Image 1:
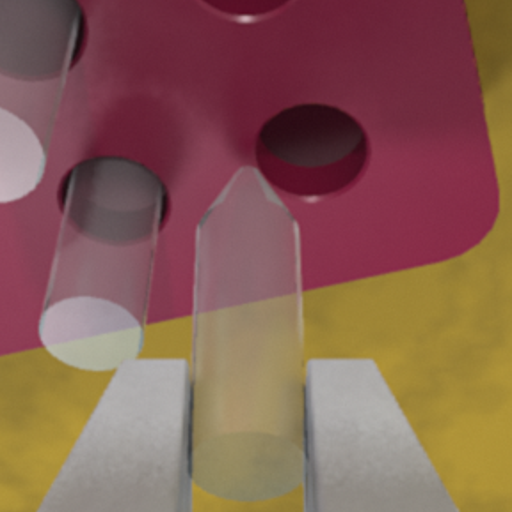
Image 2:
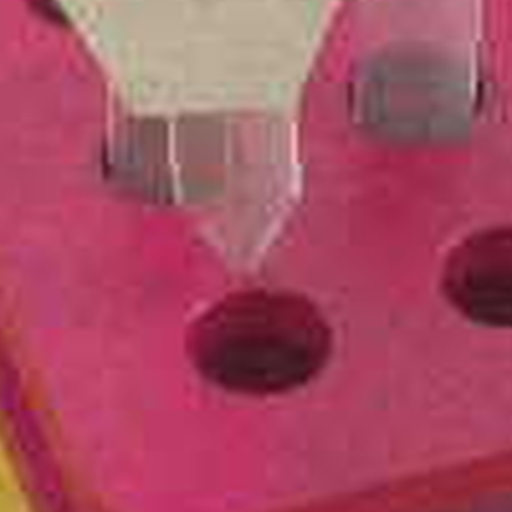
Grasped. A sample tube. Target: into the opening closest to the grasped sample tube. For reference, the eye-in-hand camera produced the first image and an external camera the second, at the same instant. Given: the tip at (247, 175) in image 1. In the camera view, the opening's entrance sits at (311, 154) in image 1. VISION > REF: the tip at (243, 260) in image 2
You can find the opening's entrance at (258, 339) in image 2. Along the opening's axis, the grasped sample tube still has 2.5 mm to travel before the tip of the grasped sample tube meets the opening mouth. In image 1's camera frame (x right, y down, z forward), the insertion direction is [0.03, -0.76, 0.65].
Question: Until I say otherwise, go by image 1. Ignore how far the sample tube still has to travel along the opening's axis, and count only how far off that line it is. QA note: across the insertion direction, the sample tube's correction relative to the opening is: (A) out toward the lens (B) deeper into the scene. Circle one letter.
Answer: A
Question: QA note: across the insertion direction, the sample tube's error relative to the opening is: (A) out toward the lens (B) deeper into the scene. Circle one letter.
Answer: B
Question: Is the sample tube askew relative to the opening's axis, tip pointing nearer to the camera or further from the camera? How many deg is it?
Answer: 3.0° nearer
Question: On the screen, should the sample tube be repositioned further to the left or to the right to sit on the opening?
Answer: It should be repositioned further to the right.
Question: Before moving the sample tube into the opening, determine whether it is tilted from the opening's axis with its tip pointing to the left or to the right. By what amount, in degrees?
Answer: 1.9° left
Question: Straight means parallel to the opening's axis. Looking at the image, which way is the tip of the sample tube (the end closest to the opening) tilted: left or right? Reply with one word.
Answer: left
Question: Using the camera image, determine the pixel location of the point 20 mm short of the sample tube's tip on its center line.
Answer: (247, 313)
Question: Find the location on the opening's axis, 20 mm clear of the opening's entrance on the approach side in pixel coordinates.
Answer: (311, 281)
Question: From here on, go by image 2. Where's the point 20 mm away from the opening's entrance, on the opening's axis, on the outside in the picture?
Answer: (257, 172)
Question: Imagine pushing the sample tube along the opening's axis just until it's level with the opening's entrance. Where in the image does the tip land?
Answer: (243, 280)
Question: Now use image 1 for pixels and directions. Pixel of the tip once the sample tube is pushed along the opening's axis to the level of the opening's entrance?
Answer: (248, 161)
